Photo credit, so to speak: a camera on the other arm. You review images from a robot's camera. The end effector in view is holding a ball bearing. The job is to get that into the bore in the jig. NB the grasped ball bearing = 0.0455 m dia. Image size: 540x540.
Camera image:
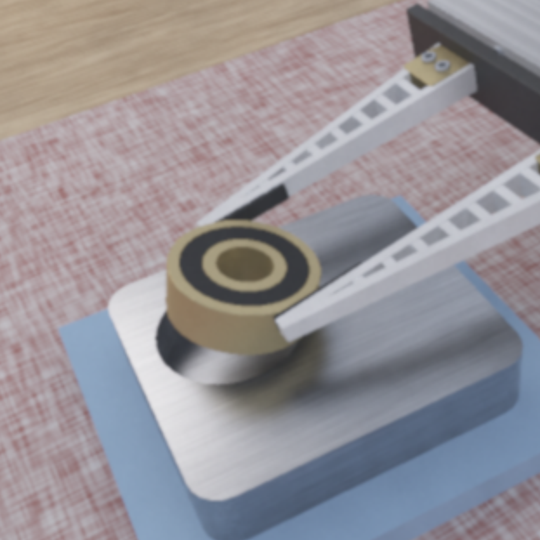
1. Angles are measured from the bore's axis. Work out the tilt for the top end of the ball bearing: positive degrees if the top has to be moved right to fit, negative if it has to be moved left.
-14°
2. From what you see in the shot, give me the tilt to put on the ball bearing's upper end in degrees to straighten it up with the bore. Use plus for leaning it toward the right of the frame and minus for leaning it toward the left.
-14°
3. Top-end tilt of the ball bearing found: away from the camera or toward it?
The top end is tilted 2° away from the camera.
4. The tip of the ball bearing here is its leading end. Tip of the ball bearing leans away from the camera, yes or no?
No
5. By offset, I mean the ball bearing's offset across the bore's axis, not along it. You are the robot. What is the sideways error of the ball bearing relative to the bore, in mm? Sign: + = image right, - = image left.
+5.0 mm
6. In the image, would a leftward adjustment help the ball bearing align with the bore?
Yes
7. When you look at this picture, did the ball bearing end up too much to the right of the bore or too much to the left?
right
